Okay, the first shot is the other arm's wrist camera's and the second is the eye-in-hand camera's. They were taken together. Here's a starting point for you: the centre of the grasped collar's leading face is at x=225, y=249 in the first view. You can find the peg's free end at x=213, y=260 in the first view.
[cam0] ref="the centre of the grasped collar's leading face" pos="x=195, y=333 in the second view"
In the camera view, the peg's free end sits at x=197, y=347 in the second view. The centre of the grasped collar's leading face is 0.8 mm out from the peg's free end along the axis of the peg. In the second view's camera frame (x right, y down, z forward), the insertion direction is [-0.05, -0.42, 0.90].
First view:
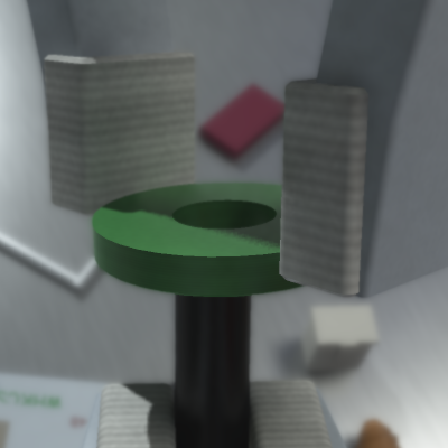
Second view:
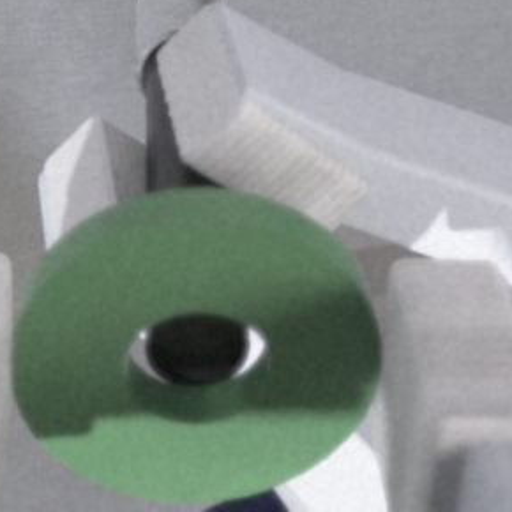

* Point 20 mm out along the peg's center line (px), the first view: x=214, y=81
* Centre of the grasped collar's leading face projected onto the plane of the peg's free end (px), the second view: x=195, y=327
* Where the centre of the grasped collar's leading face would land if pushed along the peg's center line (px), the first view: x=224, y=256
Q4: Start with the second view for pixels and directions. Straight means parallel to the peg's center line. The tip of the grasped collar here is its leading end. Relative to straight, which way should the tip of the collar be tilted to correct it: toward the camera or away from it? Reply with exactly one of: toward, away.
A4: away
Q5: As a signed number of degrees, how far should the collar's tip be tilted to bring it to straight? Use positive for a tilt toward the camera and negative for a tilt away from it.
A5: -2°
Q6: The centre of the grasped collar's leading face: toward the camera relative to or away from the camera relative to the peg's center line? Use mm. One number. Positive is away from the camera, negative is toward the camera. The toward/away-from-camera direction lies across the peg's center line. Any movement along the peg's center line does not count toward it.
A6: -2
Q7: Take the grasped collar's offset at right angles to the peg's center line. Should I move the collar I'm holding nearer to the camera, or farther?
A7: I should move it farther.
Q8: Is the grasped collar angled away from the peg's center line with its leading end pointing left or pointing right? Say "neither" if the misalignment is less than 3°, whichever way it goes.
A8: neither
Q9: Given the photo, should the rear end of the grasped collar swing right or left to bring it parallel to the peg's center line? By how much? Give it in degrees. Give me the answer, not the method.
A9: 0°
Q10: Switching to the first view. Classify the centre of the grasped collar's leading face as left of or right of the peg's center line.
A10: Right
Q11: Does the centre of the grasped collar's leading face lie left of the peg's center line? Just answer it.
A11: No
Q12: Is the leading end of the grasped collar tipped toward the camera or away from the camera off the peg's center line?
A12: Away
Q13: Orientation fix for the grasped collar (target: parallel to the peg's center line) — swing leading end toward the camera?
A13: Yes
